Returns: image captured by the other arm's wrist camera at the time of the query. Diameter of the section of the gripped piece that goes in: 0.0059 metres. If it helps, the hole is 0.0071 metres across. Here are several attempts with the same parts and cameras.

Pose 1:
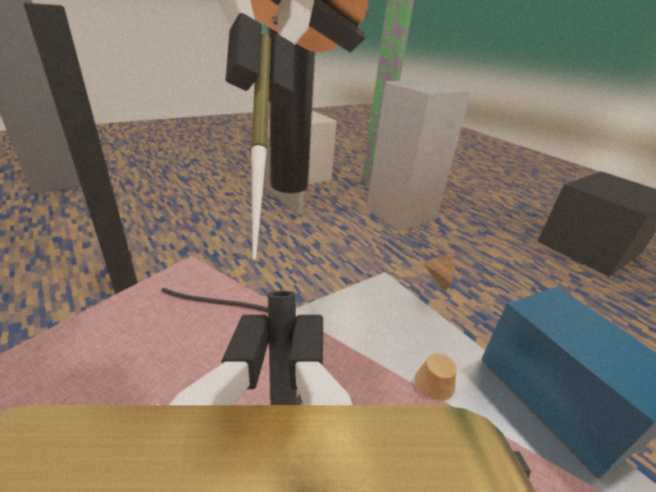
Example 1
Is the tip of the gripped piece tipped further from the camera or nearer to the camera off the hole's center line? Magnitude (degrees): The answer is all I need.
nearer, 26°
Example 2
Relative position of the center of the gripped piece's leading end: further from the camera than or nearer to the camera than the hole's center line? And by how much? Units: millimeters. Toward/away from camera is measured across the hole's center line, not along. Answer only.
nearer, 5.0 mm
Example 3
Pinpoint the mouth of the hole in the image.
(281, 294)
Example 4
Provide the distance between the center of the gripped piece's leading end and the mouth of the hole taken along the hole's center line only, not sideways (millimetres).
15.2 mm

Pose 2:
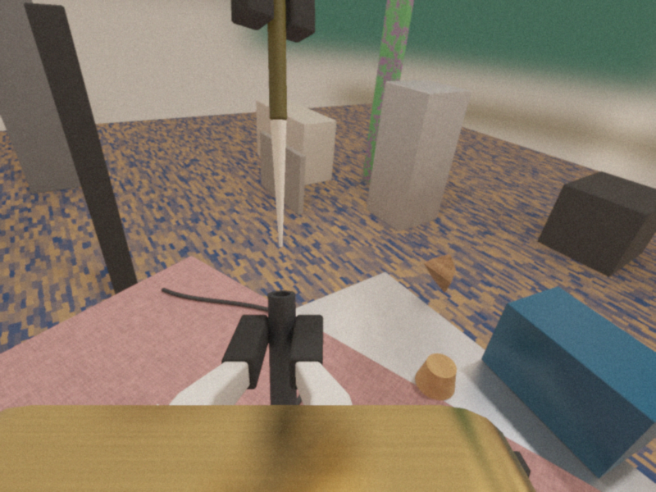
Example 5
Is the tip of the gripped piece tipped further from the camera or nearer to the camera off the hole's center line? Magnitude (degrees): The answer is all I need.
0°
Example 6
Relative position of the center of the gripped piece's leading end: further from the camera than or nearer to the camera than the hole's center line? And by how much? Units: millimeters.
0.0 mm
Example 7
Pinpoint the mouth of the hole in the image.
(281, 294)
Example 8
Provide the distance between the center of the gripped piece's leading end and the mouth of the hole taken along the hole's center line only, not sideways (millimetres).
19.0 mm

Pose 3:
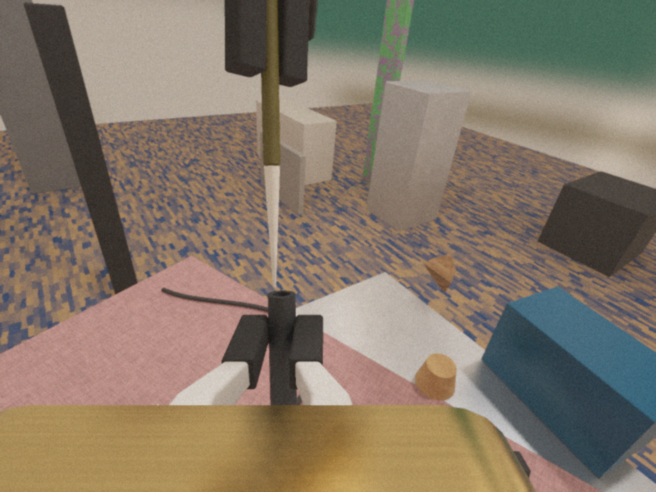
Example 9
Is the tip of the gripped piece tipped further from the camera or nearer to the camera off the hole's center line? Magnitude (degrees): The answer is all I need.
0°
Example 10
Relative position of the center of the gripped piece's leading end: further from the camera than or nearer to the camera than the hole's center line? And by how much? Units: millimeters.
further, 1.7 mm
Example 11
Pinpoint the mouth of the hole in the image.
(281, 294)
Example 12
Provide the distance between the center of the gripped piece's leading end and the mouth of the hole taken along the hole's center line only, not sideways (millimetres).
2.6 mm

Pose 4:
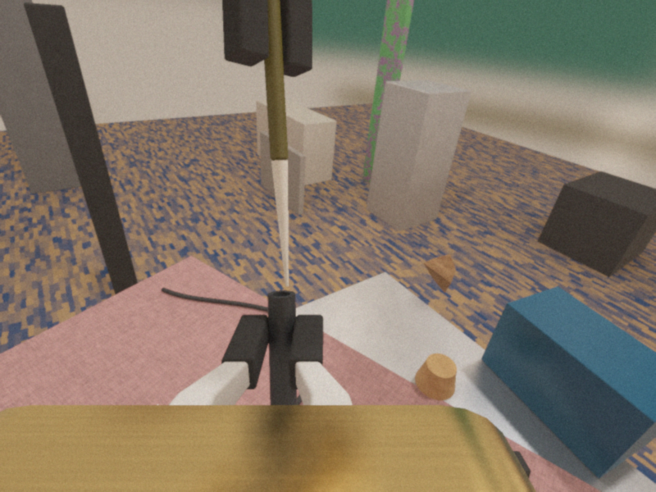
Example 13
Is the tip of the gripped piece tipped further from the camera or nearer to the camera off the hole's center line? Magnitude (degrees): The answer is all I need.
further, 2°
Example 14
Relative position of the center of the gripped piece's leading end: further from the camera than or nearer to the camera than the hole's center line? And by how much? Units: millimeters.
nearer, 3.9 mm
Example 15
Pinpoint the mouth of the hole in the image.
(281, 294)
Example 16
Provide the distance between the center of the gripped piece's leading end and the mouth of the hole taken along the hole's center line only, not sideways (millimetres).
4.2 mm

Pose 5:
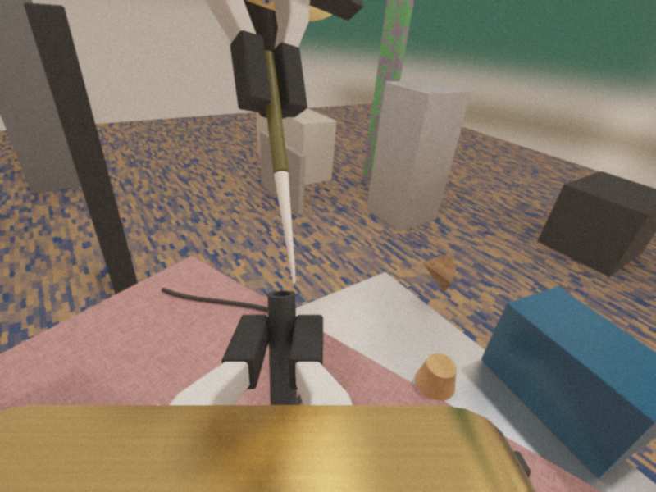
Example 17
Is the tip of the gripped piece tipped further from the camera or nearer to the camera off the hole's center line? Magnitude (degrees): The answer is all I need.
nearer, 21°
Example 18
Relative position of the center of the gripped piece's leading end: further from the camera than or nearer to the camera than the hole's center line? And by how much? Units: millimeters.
further, 1.1 mm
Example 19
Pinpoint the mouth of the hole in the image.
(281, 294)
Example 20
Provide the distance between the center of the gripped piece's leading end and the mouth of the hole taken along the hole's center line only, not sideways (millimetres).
4.0 mm

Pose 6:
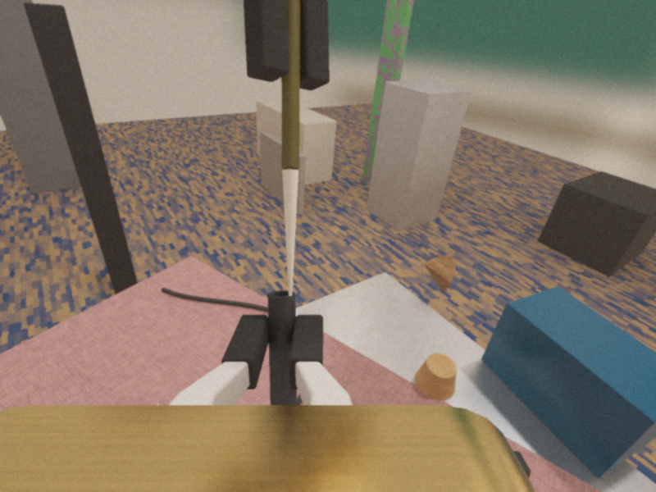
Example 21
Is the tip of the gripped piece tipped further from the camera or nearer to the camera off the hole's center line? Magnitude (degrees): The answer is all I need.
nearer, 3°
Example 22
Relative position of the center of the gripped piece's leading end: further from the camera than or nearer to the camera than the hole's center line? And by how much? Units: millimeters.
nearer, 5.8 mm
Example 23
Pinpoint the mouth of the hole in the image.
(281, 294)
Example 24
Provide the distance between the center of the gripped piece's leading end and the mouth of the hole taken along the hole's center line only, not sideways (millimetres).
0.9 mm

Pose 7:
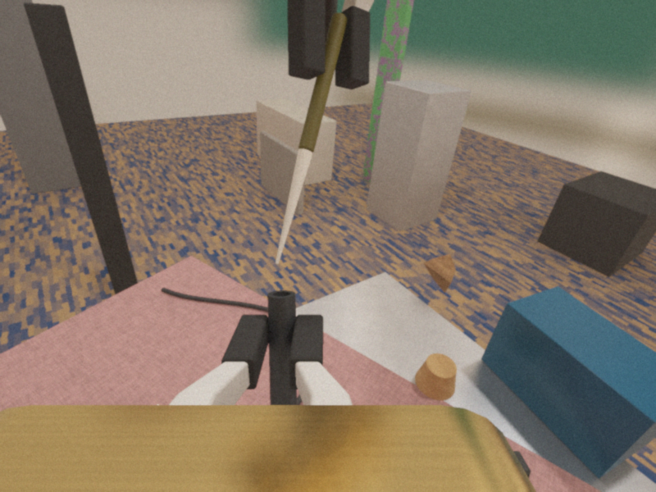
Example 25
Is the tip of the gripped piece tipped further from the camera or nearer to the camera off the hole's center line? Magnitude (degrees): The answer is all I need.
nearer, 10°
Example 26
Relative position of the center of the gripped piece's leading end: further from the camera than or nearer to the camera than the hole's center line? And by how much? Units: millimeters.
further, 2.9 mm
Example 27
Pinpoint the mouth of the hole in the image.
(281, 294)
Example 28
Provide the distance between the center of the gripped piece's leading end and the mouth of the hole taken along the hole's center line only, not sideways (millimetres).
11.8 mm

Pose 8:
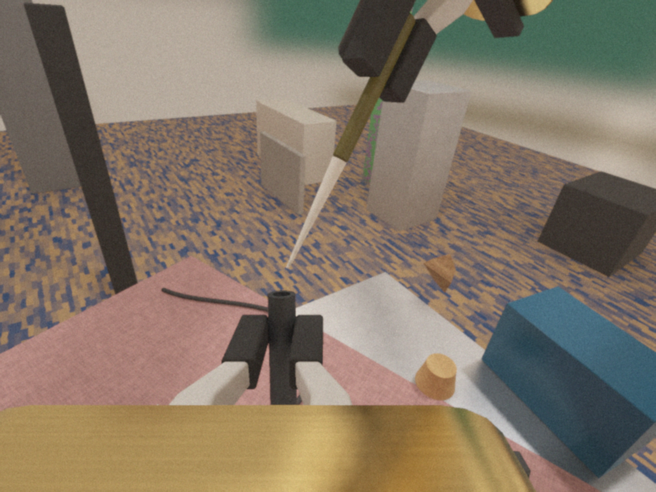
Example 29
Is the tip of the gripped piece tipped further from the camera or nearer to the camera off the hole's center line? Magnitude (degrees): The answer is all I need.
nearer, 1°
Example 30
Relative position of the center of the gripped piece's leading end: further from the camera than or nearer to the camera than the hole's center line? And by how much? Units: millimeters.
further, 1.6 mm
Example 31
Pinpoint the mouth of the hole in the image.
(281, 294)
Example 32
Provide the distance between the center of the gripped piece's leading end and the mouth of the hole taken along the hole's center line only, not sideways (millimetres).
10.1 mm
